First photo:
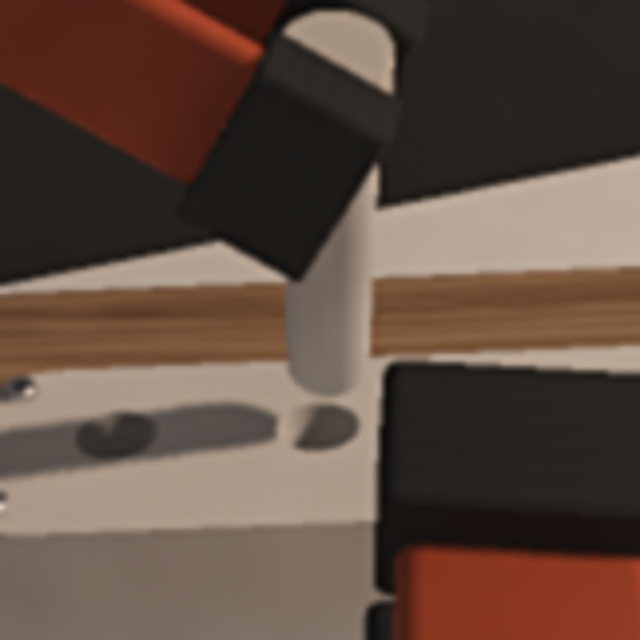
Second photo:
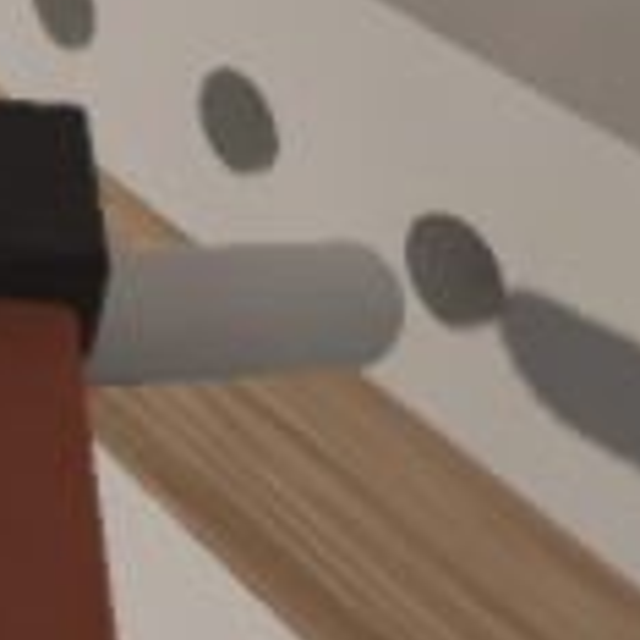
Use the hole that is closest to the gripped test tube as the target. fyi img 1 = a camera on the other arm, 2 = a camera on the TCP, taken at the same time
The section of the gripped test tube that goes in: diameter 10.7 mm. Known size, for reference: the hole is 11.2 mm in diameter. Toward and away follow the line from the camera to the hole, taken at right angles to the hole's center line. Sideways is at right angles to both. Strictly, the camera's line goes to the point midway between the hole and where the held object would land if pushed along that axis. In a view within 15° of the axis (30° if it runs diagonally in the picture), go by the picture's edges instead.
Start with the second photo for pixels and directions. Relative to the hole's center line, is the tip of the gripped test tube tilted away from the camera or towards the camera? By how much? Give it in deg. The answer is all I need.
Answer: 11 degrees away

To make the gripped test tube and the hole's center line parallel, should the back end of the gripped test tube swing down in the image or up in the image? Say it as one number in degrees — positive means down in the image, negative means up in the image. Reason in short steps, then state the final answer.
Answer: Tip at [360, 304]
20 mm back along its center line: [178, 313]
If it were straight, that would be at [174, 386]
The difference has a component of 64.7 px up in the image
At about 12.9 px/mm, that's 64.7 / 12.9 = 5.0 mm
Its back end leans asin(5.0 / 20) = 14° that way, so its tip points down in the image
Answer: 14
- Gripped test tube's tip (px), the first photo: [327, 368]
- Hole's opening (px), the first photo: [318, 426]
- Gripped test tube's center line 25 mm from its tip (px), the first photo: [330, 240]
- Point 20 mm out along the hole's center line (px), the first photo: [309, 299]
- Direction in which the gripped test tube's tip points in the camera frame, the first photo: [-0.01, 0.65, 0.76]
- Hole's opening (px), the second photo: [454, 274]
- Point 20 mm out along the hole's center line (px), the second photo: [274, 354]
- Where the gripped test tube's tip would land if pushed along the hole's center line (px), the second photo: [437, 270]
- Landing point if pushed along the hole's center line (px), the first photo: [331, 423]
